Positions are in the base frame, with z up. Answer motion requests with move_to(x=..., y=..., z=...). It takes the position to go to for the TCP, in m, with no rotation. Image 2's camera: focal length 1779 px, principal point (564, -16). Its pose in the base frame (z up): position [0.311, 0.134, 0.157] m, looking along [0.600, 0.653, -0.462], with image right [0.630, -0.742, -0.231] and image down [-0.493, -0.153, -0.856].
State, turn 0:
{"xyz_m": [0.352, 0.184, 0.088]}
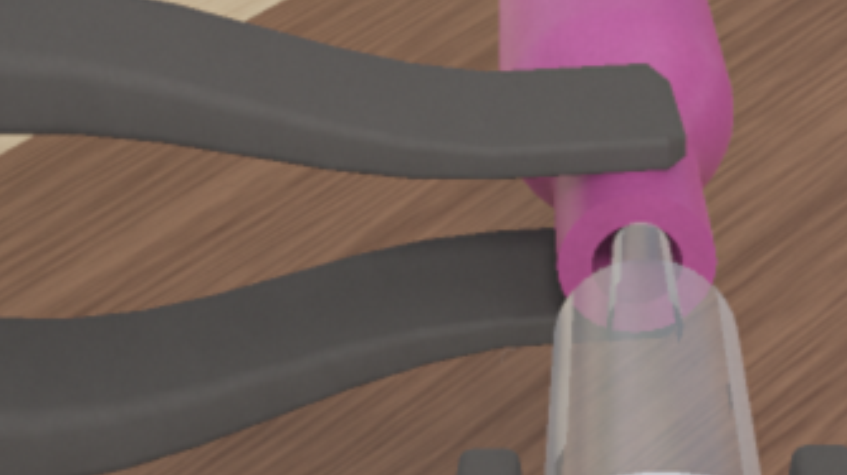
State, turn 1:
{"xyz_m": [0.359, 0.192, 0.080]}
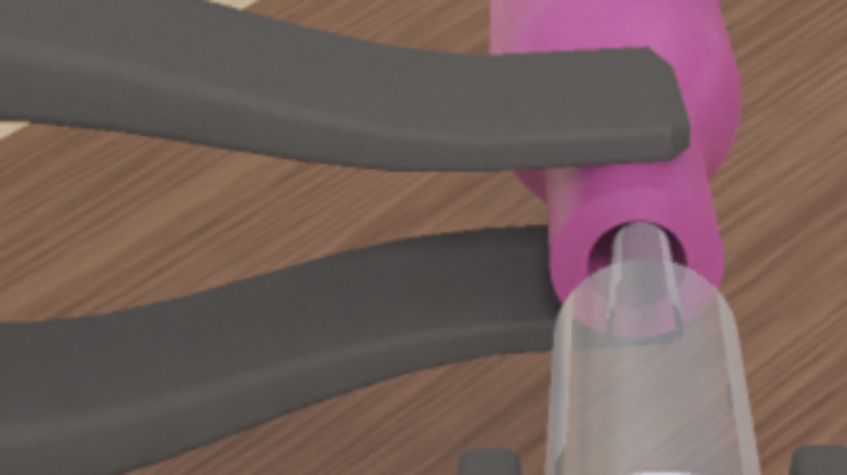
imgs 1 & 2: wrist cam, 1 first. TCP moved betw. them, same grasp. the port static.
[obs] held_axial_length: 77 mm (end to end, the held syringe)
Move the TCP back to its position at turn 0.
move_to(x=0.352, y=0.184, z=0.088)
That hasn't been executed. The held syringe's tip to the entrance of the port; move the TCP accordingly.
move_to(x=0.359, y=0.193, z=0.078)
